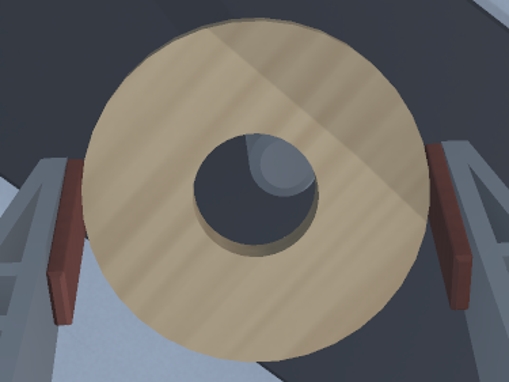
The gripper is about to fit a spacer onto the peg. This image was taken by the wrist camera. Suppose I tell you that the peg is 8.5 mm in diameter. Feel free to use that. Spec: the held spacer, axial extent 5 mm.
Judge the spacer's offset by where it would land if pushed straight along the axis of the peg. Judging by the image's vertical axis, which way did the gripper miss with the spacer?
Down
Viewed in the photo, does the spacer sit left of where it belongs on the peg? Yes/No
Yes
